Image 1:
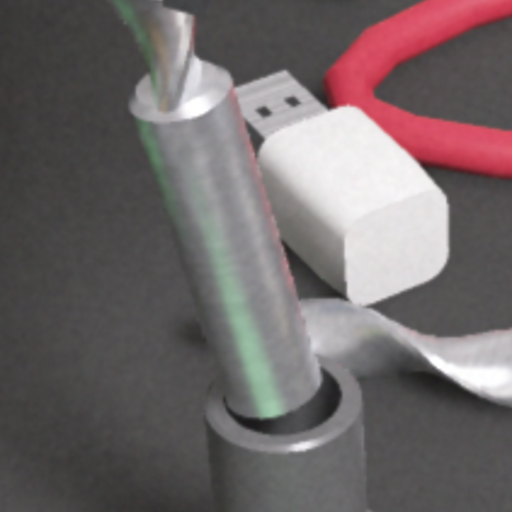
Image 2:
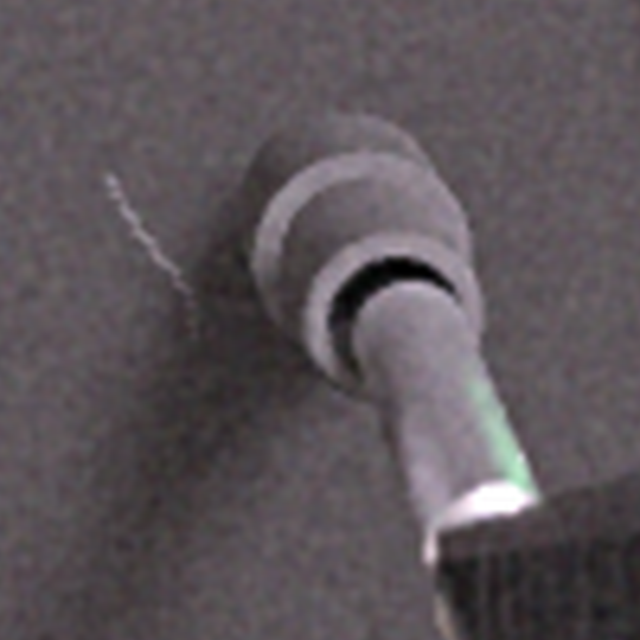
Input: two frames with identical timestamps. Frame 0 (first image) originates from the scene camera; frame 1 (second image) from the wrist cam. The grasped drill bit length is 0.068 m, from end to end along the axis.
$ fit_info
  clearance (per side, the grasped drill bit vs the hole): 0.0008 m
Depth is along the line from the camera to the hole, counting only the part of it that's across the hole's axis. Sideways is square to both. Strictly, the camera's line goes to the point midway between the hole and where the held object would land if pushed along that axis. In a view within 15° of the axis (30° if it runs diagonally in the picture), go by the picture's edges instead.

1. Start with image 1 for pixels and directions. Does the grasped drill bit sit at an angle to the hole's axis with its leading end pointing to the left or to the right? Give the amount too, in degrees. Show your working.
Leading end at [276, 394]
30 mm back along its center line: [178, 88]
If it were straight, that would be at [253, 91]
The difference has a component of 74.9 px to the left
At about 13.38 px/mm, that's 74.9 / 13.38 = 5.6 mm
Its back end leans asin(5.6 / 30) = 11° that way, so its leading end points to the right
Answer: 11 deg right
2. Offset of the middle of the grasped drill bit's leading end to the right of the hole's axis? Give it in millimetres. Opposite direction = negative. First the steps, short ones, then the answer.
Leading end at [276, 394], hole at [282, 396]
Gap along the axis ≈ 0.8 mm
Pushed straight in, it lands at [276, 401]
Its miss has a component of 6.7 px to the left
Scale that way ≈ 12.29 px/mm
Offset = 6.7 / 12.29 = 0.5 mm
Answer: -0.5
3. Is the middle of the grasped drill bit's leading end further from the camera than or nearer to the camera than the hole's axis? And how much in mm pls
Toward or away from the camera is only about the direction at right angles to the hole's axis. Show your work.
Image 1: leading end at [276, 394], hole at [282, 396]
Image 2: leading end at [406, 327], hole at [394, 321]
Let g be the gap along the axis, d the offset away from image 1's camera, and s the offset to the right in image 1
s ≈ -0.5 mm
In image 1 it looks 0.3 mm out along the axis: 0.76 g + 0.65 d = 0.3
In image 2 it looks 0.5 mm across the axis (right is positive): -1.0 d - 0.04 s = 0.5
Solving: g = 0.8 mm, d = -0.5 mm
Answer: 0.5 mm nearer
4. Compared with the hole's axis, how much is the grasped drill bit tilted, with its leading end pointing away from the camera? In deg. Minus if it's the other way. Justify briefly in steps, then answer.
If it were straight, the grasped drill bit would be seen about 50° from end-on
It's seen about 54° from end-on
Its back end leans 54 - 50 = 4° further from the camera, so its leading end points nearer to the camera
Answer: -4
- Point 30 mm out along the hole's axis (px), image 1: [261, 95]
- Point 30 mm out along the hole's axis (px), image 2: [462, 455]
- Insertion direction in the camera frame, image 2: [-0.09, -0.07, 0.99]
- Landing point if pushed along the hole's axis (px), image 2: [404, 324]
